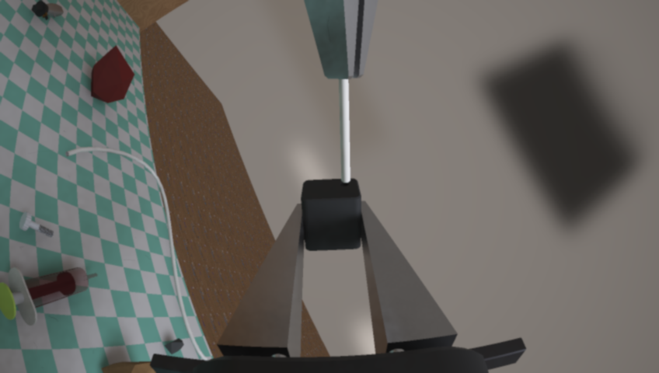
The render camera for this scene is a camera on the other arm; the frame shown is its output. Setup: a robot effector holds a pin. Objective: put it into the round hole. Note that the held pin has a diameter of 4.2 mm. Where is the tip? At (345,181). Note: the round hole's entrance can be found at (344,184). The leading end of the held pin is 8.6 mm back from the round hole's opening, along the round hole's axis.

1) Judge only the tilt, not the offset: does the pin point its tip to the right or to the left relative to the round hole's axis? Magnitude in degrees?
0°
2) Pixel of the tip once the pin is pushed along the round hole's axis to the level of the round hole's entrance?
(346,197)
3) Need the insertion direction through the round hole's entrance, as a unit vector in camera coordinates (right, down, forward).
[0.03, 0.90, 0.43]
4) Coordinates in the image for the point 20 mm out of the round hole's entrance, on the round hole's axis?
(343,148)
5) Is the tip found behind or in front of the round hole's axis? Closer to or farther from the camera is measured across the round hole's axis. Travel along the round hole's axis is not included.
in front
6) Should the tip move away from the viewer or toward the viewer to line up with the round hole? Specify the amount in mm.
16 mm away
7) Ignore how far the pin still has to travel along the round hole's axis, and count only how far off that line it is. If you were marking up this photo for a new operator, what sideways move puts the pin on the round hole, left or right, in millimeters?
Left, 1 mm
